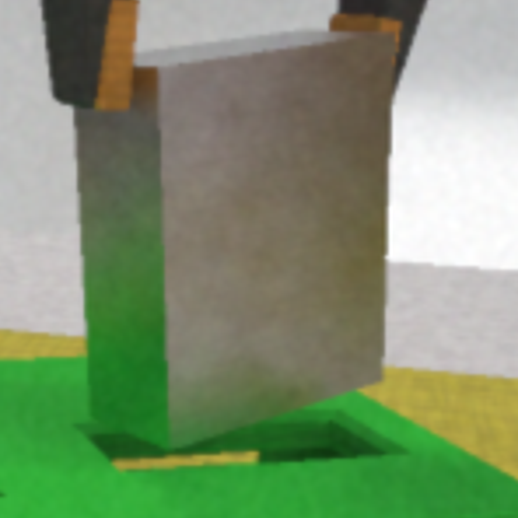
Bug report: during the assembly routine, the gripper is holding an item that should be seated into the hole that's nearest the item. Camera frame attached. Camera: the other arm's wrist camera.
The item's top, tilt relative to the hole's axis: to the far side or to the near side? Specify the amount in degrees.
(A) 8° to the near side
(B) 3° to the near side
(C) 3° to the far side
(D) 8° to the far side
B
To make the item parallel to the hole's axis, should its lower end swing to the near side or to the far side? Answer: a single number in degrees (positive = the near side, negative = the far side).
3
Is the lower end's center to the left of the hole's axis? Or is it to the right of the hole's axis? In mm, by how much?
Left, 1 mm
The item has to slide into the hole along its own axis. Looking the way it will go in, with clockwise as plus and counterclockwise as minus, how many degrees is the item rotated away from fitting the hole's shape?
-17°
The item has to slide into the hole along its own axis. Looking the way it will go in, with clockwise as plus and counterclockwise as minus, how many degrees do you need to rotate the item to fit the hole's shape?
+17°
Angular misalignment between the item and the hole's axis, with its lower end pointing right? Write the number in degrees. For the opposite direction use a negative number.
6
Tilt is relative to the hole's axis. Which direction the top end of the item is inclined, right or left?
It is inclined to the left.
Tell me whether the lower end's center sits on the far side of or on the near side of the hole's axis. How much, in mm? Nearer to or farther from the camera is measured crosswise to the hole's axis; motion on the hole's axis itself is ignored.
Unclear from this view: probably between 1 mm to the near side and 9 mm to the far side. A closer look or another angle would help.
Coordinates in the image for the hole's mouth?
(239, 438)
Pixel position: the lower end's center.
(238, 398)
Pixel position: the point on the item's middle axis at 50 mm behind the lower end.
(236, 140)
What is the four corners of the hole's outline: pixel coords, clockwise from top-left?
(83, 425), (333, 411), (399, 450), (129, 469)
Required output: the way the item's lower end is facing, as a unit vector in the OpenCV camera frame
[0.07, 0.92, 0.38]
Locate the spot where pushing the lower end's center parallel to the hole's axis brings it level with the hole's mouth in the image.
(235, 435)
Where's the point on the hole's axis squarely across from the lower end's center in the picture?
(243, 401)
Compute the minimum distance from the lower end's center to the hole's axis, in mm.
2 mm
